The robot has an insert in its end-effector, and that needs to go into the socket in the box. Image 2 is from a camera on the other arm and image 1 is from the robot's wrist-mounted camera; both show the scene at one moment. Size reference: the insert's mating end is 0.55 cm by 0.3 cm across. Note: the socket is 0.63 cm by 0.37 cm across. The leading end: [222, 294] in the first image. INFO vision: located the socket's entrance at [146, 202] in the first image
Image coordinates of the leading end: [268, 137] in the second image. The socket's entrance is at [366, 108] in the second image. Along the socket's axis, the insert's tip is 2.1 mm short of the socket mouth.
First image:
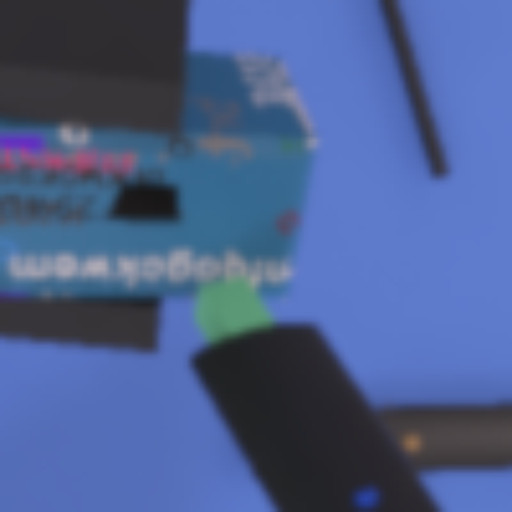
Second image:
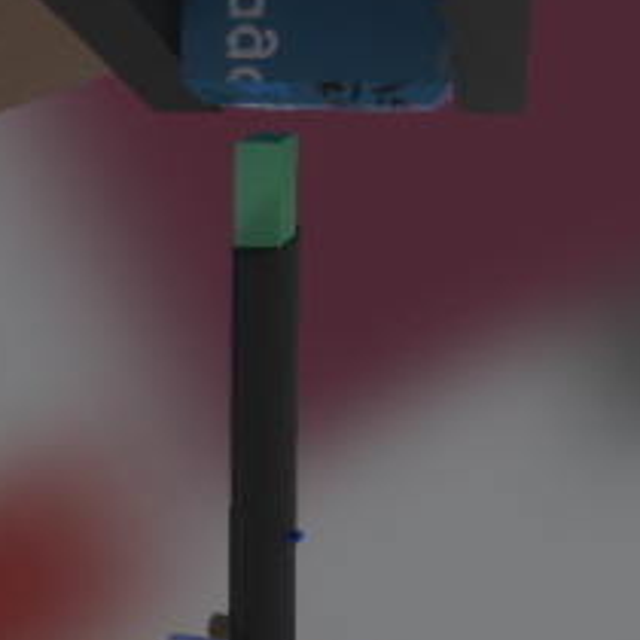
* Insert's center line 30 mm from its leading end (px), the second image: [263, 532]
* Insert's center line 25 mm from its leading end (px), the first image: [338, 479]

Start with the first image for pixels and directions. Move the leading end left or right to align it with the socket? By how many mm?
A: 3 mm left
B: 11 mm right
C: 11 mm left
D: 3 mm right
A
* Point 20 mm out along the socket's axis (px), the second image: [362, 405]
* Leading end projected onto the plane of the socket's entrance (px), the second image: [268, 108]

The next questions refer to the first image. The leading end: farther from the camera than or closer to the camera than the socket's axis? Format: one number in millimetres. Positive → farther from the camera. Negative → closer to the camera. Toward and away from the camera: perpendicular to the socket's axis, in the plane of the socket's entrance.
+10

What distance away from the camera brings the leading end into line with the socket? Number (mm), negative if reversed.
-10
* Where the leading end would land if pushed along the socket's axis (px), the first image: [217, 280]

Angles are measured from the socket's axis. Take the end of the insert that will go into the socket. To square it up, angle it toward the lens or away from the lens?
Away from the lens

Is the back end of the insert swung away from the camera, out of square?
Yes

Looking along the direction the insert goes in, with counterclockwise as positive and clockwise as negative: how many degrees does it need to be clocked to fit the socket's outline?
-10°

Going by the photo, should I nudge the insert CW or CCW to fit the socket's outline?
Nudge it 10° CW.
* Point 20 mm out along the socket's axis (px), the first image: [191, 341]

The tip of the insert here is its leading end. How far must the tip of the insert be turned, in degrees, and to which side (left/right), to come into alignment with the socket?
8 degrees, right

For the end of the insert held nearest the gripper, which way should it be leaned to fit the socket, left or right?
left
